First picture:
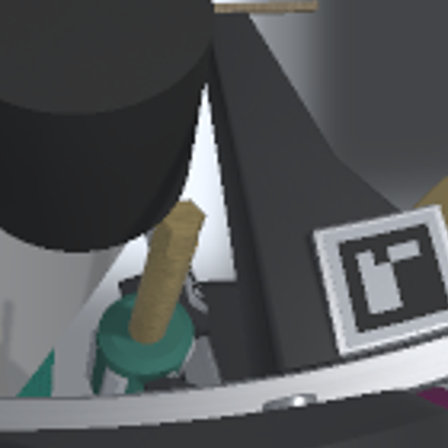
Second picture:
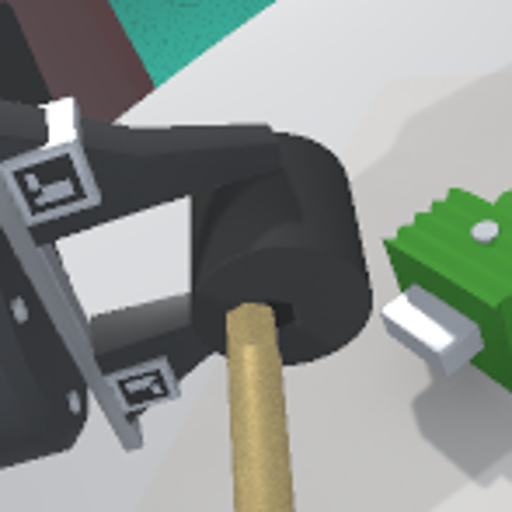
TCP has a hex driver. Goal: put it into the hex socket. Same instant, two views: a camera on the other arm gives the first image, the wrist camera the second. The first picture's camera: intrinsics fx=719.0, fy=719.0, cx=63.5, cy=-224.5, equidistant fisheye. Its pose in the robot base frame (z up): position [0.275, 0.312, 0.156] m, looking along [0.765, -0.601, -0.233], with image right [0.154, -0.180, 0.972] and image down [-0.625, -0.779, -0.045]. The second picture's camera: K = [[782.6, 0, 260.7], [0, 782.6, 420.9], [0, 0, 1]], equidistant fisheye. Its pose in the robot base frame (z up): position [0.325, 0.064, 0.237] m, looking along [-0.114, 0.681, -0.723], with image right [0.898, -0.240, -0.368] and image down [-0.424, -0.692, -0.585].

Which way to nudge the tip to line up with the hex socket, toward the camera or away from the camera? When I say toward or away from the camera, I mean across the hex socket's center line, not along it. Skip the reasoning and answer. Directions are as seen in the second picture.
Away

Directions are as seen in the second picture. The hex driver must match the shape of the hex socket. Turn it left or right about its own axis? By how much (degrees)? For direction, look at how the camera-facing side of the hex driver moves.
Left, 3 deg

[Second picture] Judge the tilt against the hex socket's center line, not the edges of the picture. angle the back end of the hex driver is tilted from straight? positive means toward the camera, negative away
-2°

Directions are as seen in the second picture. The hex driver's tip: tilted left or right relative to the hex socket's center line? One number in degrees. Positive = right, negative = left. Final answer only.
0
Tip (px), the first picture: [182, 215]
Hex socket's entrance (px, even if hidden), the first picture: [66, 166]
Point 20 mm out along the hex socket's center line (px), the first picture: [68, 221]
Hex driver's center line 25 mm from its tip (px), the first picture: [165, 270]
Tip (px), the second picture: [251, 315]
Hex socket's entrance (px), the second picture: [273, 319]
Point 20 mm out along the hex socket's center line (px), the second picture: [280, 395]
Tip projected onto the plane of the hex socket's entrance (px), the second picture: [246, 251]
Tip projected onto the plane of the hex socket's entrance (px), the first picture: [191, 169]
